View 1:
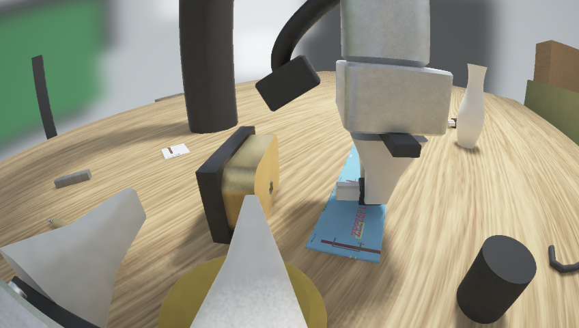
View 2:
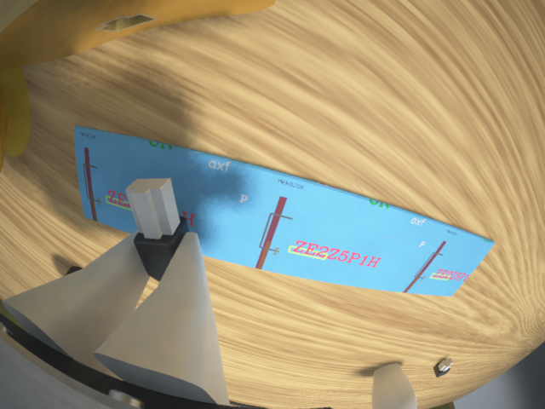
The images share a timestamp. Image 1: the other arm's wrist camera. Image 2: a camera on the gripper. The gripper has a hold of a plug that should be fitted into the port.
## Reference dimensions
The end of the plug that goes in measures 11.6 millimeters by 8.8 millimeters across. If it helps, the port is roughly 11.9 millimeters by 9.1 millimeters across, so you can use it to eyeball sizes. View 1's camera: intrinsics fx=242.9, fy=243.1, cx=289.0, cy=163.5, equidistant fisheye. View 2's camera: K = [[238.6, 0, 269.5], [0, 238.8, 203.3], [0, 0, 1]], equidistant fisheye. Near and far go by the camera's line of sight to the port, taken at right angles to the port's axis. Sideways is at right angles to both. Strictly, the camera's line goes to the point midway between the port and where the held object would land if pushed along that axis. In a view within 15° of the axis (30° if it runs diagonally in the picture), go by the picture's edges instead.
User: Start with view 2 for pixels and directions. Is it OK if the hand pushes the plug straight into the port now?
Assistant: Yes. It's lined up and straight, so guide it straight in.

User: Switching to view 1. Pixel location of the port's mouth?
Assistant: (271, 189)

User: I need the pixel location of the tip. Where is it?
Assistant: (336, 191)

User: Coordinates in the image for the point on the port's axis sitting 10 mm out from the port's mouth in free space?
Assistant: (286, 189)

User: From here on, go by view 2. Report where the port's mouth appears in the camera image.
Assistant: (127, 23)

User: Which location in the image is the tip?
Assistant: (147, 183)

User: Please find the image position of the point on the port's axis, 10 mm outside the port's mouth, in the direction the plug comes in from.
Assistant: (128, 61)

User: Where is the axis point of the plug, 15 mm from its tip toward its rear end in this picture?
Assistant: (159, 228)

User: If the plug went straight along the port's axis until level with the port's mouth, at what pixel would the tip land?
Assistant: (127, 23)

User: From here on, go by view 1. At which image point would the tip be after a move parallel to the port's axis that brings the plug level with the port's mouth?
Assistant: (271, 189)
